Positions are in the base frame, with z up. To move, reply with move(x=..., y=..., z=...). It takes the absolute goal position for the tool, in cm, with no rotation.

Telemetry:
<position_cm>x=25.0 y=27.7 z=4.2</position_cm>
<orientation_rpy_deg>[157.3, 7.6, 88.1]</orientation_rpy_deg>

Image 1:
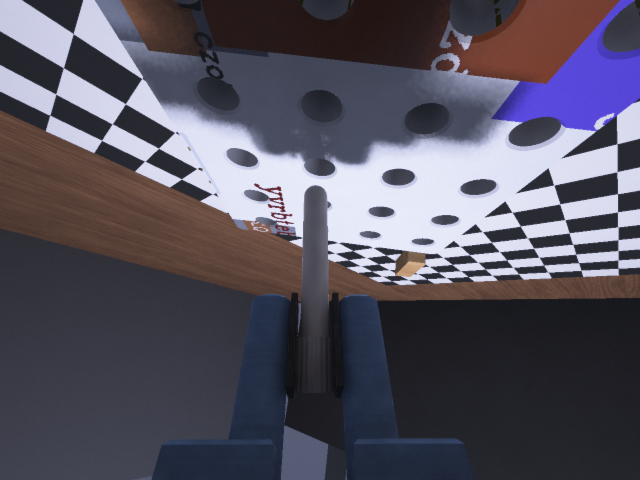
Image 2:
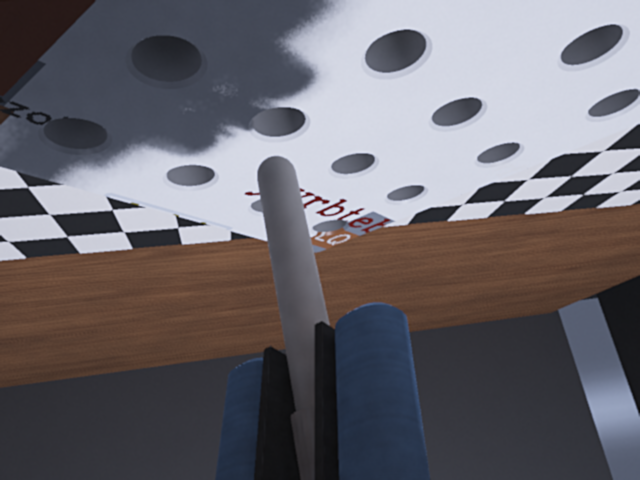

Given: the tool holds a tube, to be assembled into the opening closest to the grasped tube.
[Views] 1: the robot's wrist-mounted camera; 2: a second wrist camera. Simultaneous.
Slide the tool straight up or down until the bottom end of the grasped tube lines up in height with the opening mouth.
move(x=25.0, y=27.7, z=3.1)
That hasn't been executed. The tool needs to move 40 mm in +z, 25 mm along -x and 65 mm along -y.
move(x=22.5, y=21.2, z=8.2)
